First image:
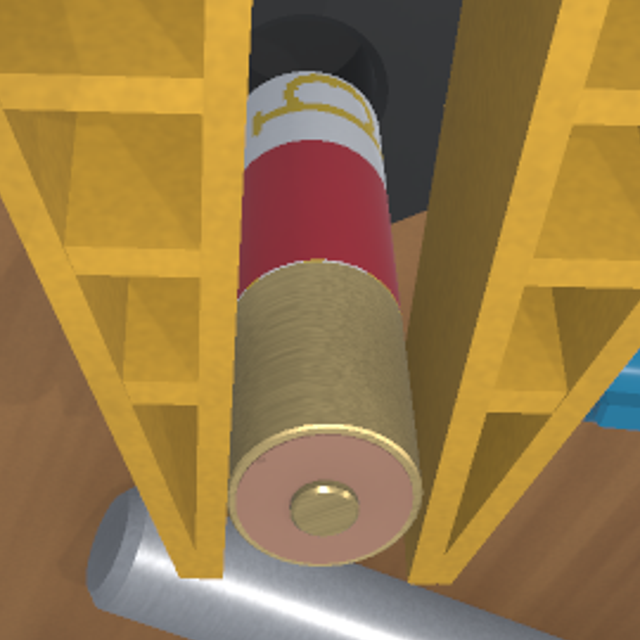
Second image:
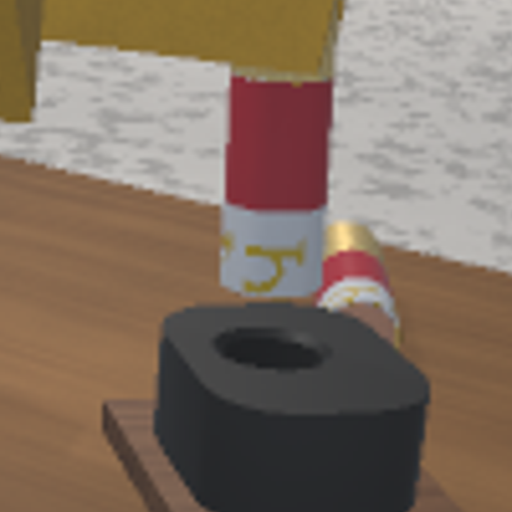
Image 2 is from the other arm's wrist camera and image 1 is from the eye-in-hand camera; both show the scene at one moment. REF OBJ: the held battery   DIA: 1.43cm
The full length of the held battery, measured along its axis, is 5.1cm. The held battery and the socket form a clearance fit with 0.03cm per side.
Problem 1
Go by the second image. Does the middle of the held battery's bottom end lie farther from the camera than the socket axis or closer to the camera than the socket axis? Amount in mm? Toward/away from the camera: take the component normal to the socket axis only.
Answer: 0.1 mm farther
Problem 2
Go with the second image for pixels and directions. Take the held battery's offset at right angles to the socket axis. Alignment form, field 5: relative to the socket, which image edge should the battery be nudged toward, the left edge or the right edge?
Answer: Right edge
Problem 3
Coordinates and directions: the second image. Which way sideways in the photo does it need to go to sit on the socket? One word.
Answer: right
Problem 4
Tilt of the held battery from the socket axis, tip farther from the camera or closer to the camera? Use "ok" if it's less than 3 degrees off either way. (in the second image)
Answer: ok
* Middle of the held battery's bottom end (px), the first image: [304, 138]
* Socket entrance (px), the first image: [301, 95]
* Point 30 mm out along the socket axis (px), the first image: [310, 282]
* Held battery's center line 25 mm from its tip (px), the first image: [312, 295]
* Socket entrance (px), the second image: [272, 348]
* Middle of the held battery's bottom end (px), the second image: [270, 284]
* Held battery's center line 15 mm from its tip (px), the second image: [276, 180]
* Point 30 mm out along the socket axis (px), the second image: [291, 142]
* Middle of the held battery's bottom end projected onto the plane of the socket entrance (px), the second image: [264, 347]
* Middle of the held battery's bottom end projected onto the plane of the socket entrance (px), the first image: [301, 86]
